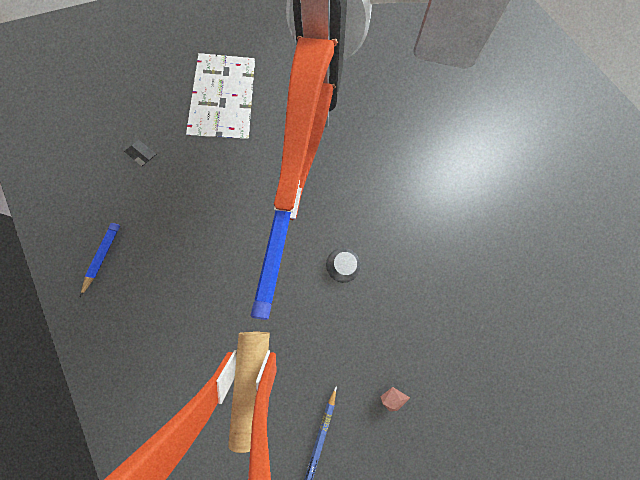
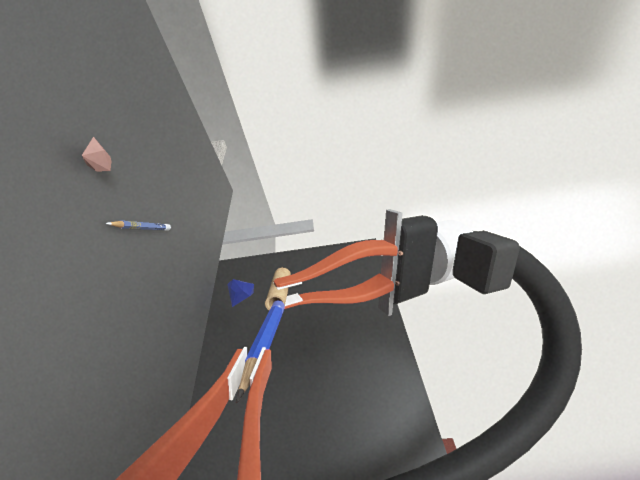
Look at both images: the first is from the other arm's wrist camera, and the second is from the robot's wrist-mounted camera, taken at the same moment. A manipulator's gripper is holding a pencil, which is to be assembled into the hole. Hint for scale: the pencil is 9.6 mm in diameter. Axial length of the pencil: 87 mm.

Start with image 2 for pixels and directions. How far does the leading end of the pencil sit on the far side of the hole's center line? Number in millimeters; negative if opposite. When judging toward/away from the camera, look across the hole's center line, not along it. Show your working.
Image 2: leading end at [278, 306], hole at [275, 304]
Image 1: leading end at [259, 318], hole at [254, 333]
Let g be the gap along the axis, d the offset away from image 2's camera, and s the offset to the right in image 2
s ≈ 3.0 mm
In image 2 it looks 0.9 mm out along the axis: 0.57 g + 0.82 d - 0.01 s = 0.9
In image 1 it looks 6.8 mm out along the axis: 1.0 g + 0.04 d - 0.08 s = 6.8
Solving: g = 7.2 mm, d = -3.9 mm
Final answer: -3.9
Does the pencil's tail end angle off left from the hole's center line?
yes
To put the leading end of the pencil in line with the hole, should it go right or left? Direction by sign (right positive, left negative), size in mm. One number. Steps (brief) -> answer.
Leading end at [278, 306], hole at [275, 304]
Gap along the axis ≈ 7.2 mm
Pushed straight in, it lands at [279, 300]
Its miss has a component of 3.8 px right
Scale that way ≈ 1.27 px/mm
Offset = 3.8 / 1.27 = 3.0 mm
Final answer: -3.0
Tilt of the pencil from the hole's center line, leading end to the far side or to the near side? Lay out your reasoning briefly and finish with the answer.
Leading end at [278, 306]
50 mm back along its center line: [260, 346]
If it were straight, that would be at [266, 357]
The difference has a component of 8.7 px to the near side
At about 1.4 px/mm, that's 8.7 / 1.4 = 6.2 mm
Its tail end leans asin(6.2 / 50) = 7° that way, so its leading end points to the far side
Final answer: far side
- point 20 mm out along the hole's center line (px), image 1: [257, 294]
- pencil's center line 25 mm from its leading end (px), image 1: [269, 271]
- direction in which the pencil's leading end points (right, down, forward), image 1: [-0.15, 0.93, -0.33]
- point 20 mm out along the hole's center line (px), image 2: [271, 320]
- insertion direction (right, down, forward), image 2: [-0.02, -0.32, 0.95]
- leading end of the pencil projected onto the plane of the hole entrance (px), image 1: [258, 333]
